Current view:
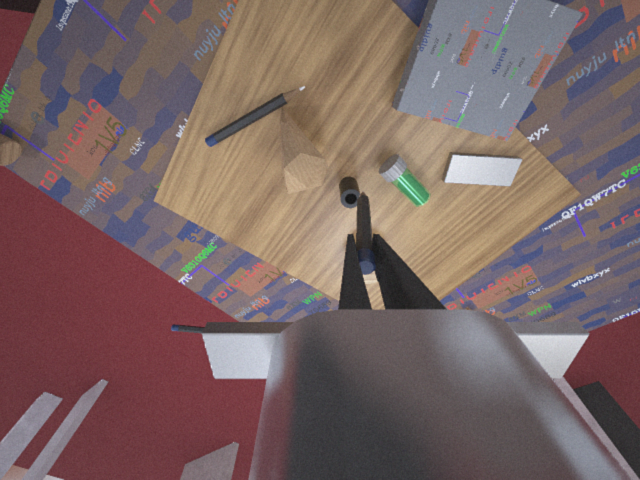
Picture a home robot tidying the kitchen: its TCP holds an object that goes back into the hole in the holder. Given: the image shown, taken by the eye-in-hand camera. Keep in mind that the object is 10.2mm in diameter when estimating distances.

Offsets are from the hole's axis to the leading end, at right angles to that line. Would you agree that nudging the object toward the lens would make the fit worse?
Yes

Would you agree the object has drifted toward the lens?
Yes

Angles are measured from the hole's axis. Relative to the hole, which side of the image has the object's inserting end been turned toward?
Right

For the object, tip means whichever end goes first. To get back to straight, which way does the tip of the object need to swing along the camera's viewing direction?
Toward the camera

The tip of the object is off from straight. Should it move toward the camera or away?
toward

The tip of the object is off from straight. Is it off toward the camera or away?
away

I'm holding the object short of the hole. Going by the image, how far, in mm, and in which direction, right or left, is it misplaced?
12.4 mm, right

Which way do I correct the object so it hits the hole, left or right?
left

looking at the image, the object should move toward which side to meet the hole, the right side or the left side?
the left side
